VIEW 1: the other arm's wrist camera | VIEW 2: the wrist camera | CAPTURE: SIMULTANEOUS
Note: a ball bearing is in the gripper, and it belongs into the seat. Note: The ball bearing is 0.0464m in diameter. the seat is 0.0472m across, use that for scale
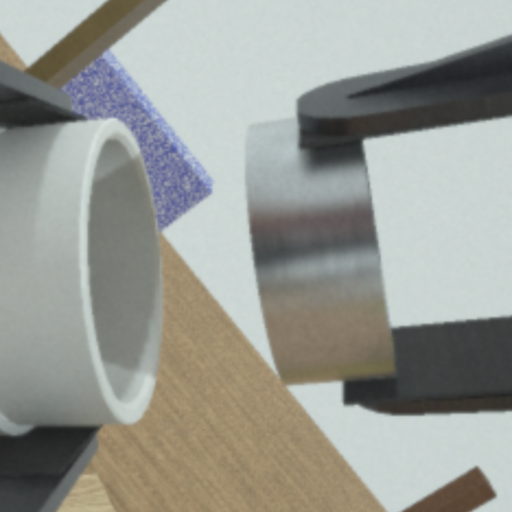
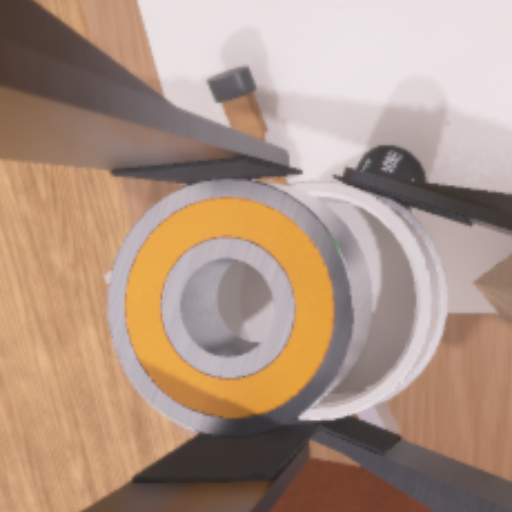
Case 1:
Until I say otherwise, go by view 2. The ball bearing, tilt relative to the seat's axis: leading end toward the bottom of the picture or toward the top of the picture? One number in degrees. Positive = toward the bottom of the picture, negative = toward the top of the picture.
-4

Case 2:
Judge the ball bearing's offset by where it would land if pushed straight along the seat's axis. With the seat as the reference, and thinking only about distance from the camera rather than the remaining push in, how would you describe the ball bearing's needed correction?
Closer to the camera
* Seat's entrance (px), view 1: (129, 268)
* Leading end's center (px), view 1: (270, 252)
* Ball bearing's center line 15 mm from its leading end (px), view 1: (356, 242)
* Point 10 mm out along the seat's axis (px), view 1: (184, 265)
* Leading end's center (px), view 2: (258, 298)
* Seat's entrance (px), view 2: (312, 299)
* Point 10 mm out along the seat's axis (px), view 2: (301, 300)
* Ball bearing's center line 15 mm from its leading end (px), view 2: (233, 305)
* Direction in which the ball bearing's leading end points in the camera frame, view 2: [0.19, 0.00, 0.98]
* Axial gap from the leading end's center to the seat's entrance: 25 mm
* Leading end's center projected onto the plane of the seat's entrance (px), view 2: (292, 296)
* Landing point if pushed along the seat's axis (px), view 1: (135, 261)

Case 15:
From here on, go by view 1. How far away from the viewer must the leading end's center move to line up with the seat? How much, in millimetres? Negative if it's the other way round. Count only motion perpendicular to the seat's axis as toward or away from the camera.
-5

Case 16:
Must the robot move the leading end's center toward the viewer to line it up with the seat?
Yes
